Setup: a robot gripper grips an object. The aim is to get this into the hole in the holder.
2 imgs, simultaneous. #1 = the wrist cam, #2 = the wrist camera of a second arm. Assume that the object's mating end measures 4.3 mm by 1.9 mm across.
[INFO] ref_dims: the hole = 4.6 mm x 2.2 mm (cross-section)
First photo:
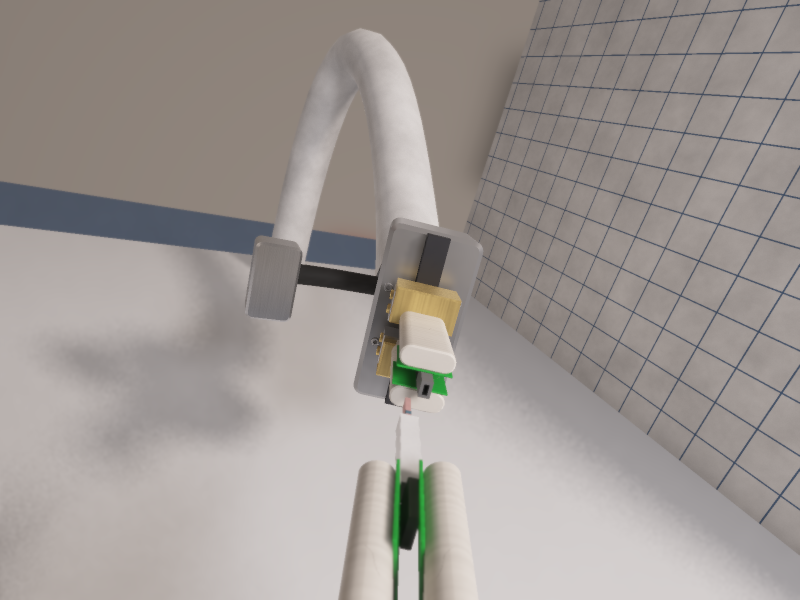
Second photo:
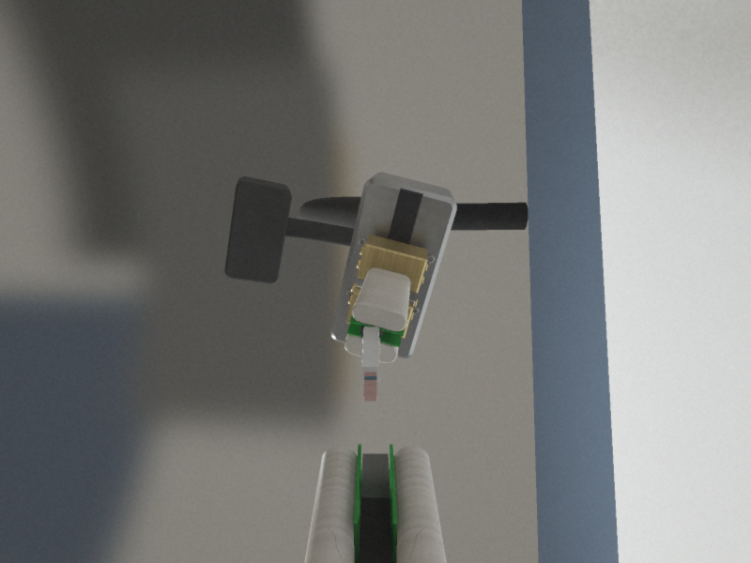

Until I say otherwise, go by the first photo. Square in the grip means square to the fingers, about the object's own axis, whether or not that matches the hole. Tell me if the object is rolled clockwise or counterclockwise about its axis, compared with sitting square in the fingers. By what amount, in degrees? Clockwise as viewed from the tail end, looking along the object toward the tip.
14° clockwise
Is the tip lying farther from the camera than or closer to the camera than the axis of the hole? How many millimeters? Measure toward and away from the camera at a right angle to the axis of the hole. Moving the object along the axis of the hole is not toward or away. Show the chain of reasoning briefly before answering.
The first photo: tip at [406, 402], hole at [425, 390]
The second photo: tip at [370, 398], hole at [375, 460]
Let g be the gap along the axis, d the offset away from the first photo's camera, and s the offset to the right in the first photo
s ≈ -7.5 mm
In the first photo it looks 3.6 mm out along the axis: 0.44 g + 0.9 d + 0.04 s = 3.6
In the second photo it looks 18.1 mm out along the axis: 0.67 g - 0.23 d - 0.71 s = 18.1
Solving: g = 17.6 mm, d = -4.3 mm
Final answer: 4.3 mm closer
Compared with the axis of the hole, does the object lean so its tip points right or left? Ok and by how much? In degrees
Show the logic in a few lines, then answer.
Tip at [406, 402]
50 mm back along its center line: [409, 498]
If it were straight, that would be at [409, 498]
The difference has a component of 0.0 px right
At about 4.05 px/mm, that's 0.0 / 4.05 = 0.0 mm
Its tail end leans asin(0.0 / 50) = 0° that way
Final answer: 0°
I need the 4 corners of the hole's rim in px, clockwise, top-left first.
[424, 384], [429, 385], [426, 395], [421, 394]
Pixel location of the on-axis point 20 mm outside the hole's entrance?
[428, 415]
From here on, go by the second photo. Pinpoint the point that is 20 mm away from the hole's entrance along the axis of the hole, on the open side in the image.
[375, 416]
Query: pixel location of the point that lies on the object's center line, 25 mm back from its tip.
[371, 359]
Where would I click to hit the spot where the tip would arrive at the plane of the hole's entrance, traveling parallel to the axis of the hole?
[369, 435]
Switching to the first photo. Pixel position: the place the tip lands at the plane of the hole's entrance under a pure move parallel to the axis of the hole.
[405, 381]
